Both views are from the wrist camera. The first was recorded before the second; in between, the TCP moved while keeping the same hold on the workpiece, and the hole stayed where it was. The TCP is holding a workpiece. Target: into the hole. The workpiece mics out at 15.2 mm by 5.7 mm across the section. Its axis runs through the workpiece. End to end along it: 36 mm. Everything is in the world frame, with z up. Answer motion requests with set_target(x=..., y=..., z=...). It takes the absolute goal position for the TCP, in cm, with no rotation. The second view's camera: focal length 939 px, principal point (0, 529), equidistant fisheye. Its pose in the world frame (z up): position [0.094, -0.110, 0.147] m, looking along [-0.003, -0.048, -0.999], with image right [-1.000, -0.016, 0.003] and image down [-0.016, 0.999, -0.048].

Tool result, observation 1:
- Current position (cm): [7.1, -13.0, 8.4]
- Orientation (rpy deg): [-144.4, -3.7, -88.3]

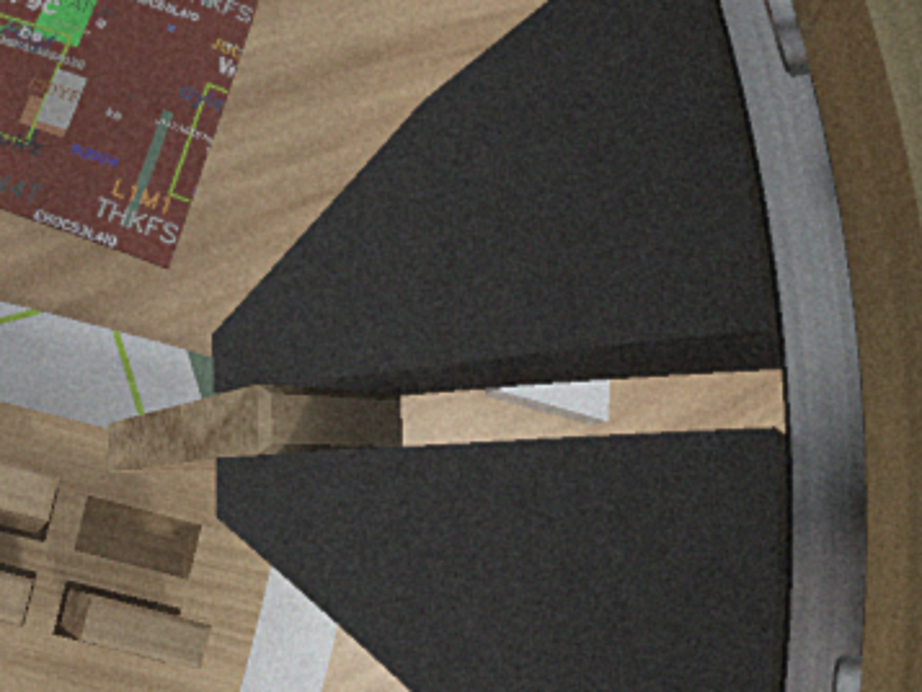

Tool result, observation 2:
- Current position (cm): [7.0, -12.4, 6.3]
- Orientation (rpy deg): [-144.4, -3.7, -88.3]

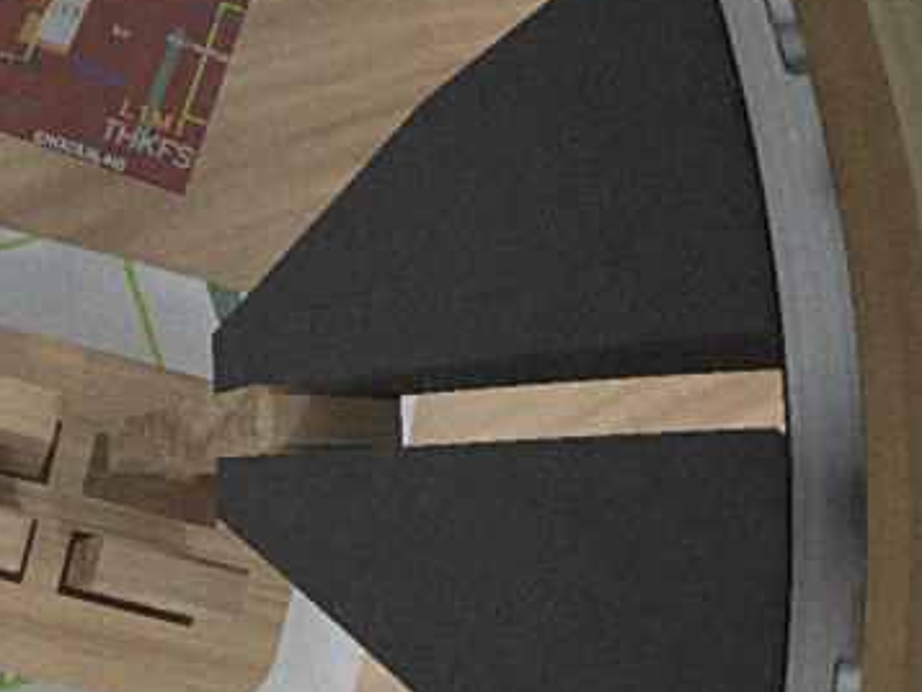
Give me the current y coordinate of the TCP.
-12.4 cm
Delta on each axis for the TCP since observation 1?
[-0.1, 0.6, -2.1]
